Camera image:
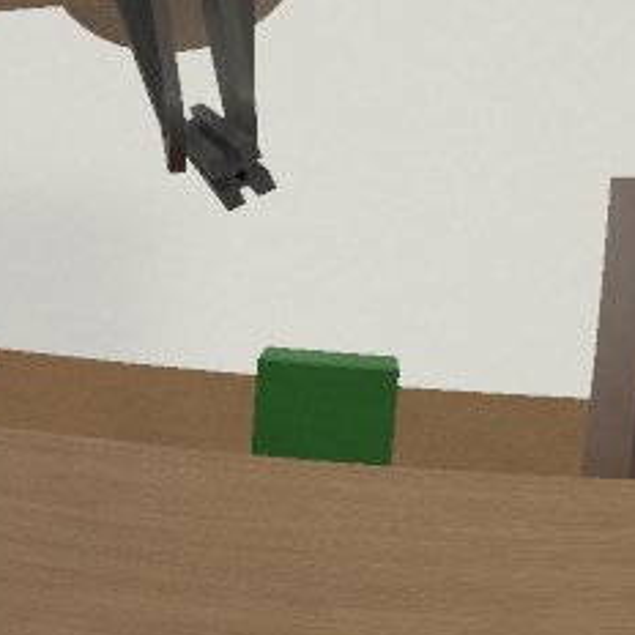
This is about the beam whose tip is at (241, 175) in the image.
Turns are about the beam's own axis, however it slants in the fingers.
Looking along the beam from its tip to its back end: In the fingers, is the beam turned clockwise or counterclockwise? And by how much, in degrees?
21° counterclockwise
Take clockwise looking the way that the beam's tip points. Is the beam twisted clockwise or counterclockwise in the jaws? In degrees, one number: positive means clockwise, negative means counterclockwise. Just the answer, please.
21
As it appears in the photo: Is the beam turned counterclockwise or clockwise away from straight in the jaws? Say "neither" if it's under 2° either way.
Counterclockwise
